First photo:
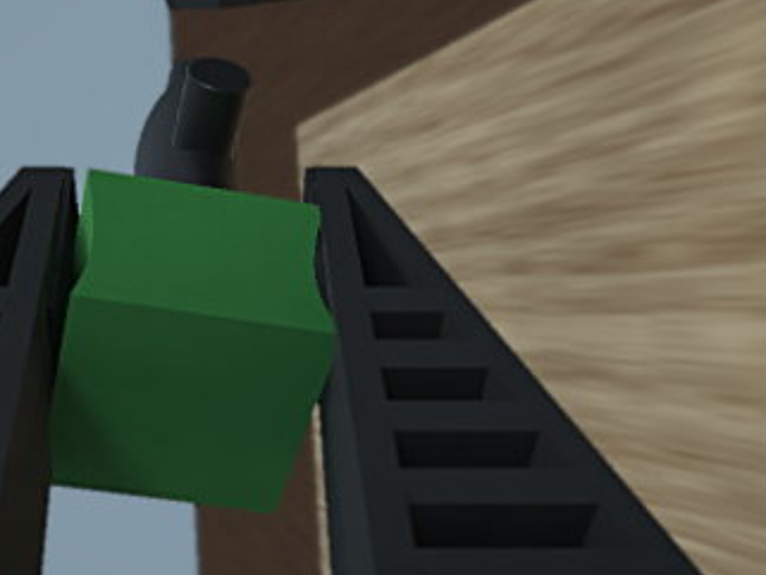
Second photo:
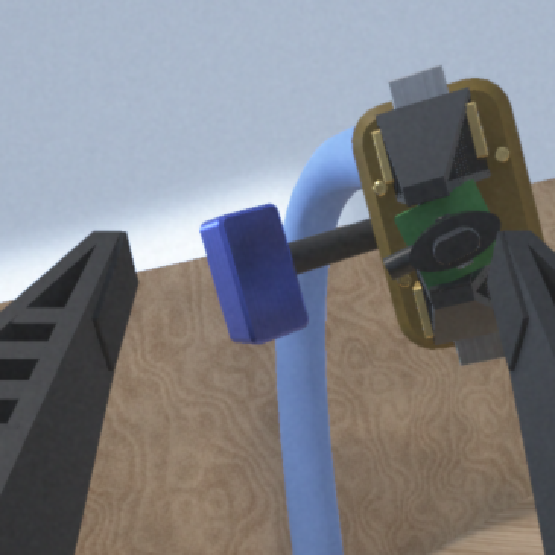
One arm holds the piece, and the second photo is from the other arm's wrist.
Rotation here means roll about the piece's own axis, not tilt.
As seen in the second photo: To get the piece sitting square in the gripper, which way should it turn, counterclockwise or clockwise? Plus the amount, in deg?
Clockwise, 12 degrees
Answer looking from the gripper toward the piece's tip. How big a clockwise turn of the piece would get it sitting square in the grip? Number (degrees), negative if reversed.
-12
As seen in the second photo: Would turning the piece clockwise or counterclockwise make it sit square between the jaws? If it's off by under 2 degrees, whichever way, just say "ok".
Clockwise
